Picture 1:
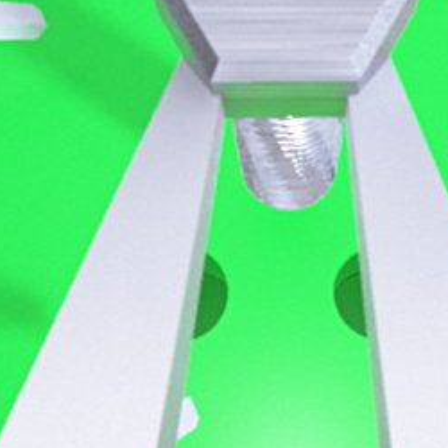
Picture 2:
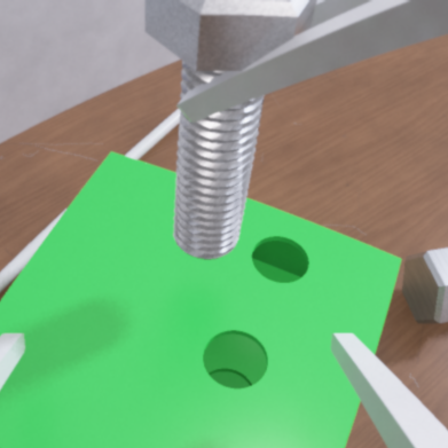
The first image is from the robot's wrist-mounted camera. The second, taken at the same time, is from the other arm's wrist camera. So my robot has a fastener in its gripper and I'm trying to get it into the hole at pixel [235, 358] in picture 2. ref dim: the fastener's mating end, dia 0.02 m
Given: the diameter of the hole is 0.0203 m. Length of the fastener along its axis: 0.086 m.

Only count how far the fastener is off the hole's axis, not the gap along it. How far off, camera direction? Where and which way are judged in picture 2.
27.9 mm too far from the camera.

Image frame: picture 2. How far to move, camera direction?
27.9 mm toward the camera.

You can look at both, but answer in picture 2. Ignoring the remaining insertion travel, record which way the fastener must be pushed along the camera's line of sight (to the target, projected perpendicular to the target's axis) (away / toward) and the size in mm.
Toward, 27.9 mm

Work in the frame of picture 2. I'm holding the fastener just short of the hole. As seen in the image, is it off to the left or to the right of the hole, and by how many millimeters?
To the left, 15.4 mm

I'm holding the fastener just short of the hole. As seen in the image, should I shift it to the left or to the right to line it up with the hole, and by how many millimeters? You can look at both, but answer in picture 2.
To the right, 15.4 mm
